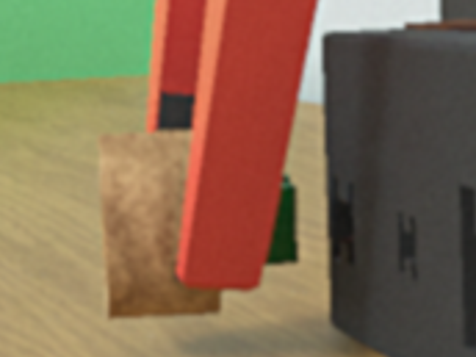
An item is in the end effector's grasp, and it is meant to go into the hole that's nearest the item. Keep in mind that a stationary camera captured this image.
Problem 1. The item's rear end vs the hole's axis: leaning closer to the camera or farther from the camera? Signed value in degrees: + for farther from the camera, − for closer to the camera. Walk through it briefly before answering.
If it were straight, the item would be seen about 77° from end-on
It's seen about 84° from end-on
Its rear end leans 84 - 77 = 7° farther from the camera, so its tip points closer to the camera
Answer: 7
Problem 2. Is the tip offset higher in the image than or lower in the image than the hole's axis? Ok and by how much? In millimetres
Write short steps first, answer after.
Tip at (293, 218), hole at (342, 220)
Gap along the axis ≈ 11.4 mm
Pushed straight in, it lands at (344, 215)
Its miss has a component of 5.8 px up in the image
Scale that way ≈ 4.56 px/mm
Offset = 5.8 / 4.56 = 1.3 mm
Answer: higher, 1.3 mm
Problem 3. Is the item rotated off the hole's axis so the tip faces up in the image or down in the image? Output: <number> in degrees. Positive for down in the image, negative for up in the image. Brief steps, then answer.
Tip at (293, 218)
30 mm back along its center line: (156, 223)
If it were straight, that would be at (158, 226)
The difference has a component of 2.6 px up in the image
At about 4.62 px/mm, that's 2.6 / 4.62 = 0.6 mm
Its rear end leans asin(0.6 / 30) = 1° that way, so its tip points down in the image
Answer: 1
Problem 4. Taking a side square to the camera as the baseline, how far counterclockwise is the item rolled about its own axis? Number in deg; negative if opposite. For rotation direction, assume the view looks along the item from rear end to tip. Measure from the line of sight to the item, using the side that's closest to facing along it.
-10
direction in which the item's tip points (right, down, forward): [1.00, -0.04, 0.04]
